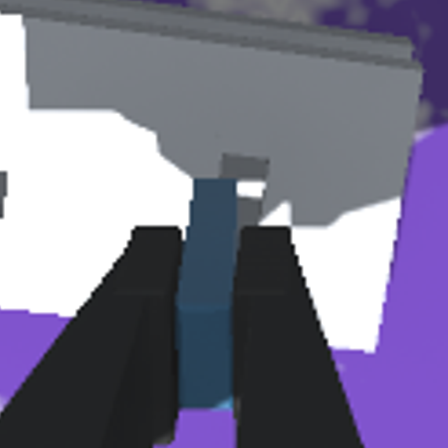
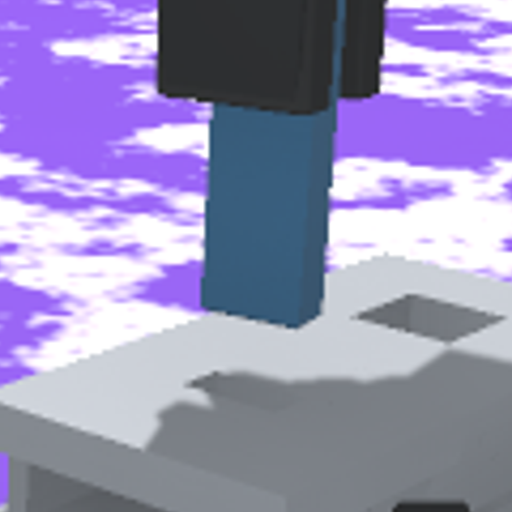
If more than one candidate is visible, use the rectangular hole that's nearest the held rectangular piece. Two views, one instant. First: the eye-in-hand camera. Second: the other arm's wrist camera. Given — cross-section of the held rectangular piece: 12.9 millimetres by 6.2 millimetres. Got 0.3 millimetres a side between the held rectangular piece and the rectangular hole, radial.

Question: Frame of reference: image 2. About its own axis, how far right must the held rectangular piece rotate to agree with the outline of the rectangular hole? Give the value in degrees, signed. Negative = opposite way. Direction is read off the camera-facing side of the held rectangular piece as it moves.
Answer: -8

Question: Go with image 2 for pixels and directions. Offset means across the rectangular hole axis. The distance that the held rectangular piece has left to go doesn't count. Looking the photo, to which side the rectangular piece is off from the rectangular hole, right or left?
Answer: Right

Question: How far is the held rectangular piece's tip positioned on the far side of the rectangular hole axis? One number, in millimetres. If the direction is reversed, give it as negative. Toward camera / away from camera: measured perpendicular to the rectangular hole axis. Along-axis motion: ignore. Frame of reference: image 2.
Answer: +3

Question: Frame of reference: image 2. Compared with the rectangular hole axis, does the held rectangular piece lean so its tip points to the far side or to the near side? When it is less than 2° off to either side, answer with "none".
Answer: none
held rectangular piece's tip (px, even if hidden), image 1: (216, 221)
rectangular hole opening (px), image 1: (239, 200)
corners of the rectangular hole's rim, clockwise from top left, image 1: (222, 153), (269, 159), (256, 246), (210, 240)
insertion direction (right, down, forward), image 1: [-0.04, -0.33, 0.94]
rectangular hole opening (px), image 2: (244, 391)
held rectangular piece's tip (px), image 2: (260, 314)
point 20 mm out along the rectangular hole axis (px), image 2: (255, 225)
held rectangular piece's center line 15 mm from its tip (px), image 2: (268, 189)
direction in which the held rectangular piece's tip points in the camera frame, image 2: [-0.05, 0.93, 0.37]
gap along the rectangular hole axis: 9 mm
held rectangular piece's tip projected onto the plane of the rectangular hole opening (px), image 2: (256, 384)
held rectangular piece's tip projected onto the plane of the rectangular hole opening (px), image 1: (218, 201)

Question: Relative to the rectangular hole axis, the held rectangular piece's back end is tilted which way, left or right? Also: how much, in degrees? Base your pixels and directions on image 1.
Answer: 0°
